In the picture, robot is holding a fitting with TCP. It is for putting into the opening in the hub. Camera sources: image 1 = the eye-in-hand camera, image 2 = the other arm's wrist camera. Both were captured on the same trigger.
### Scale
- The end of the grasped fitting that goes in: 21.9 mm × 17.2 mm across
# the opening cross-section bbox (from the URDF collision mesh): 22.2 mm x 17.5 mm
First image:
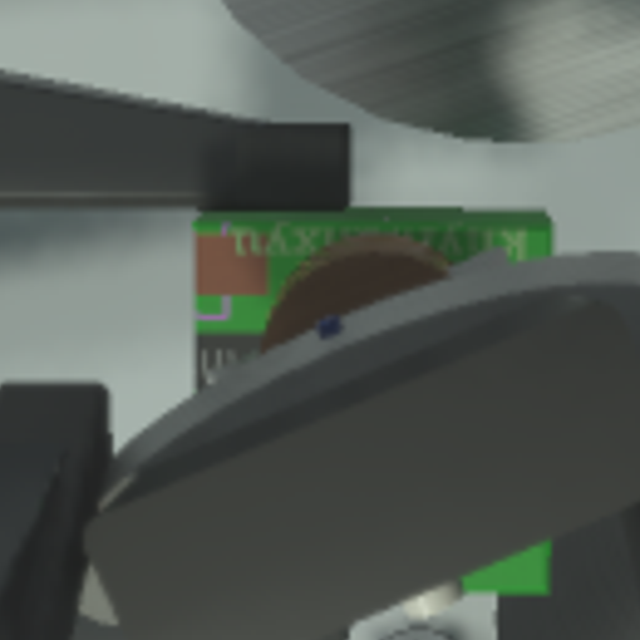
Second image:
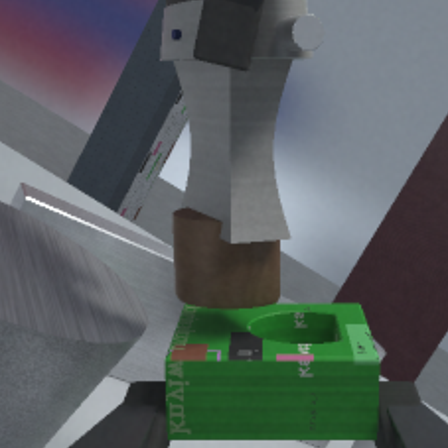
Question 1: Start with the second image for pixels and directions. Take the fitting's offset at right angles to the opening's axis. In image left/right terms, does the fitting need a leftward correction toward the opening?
No
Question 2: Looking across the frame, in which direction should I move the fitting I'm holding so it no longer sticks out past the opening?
To the right.
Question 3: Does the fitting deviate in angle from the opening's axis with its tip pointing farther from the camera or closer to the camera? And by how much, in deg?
1 degree closer
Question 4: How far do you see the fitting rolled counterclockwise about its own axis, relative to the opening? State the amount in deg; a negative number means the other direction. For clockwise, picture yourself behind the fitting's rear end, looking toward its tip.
24
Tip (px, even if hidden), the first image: [376, 342]
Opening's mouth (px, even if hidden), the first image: [378, 472]
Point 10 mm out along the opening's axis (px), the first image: [377, 494]
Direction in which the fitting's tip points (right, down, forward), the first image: [-0.01, -0.12, 0.99]
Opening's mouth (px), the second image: [305, 326]
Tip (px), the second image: [231, 295]
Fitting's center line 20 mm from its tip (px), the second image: [230, 192]
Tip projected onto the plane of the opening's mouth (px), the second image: [232, 326]
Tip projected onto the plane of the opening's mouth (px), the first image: [377, 333]
